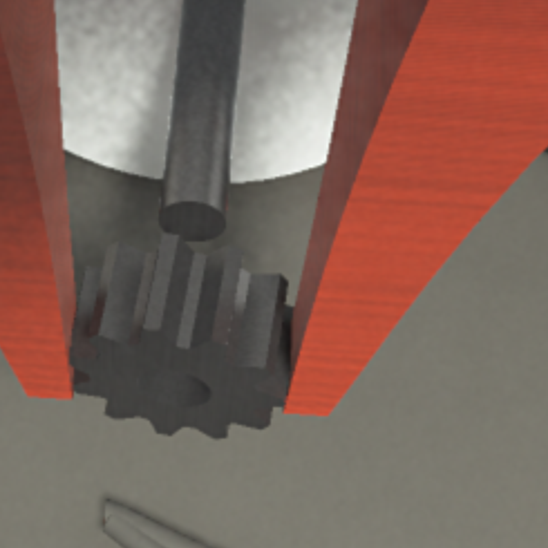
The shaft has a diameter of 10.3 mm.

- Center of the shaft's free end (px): (192, 222)
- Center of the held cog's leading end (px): (190, 299)
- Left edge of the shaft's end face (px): (158, 218)
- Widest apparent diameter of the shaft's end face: 68 px
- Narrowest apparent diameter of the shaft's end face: 40 px
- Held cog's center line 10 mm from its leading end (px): (179, 359)
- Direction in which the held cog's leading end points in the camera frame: [0.18, -0.93, 0.32]
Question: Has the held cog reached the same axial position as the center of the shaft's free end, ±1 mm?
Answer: No
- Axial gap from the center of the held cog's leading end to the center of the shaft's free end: 13 mm
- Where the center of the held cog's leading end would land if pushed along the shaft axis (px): (198, 223)
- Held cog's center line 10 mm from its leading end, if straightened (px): (184, 360)
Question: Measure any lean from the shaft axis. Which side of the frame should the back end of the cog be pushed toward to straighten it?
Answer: Right
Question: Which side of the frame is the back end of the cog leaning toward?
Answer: Left
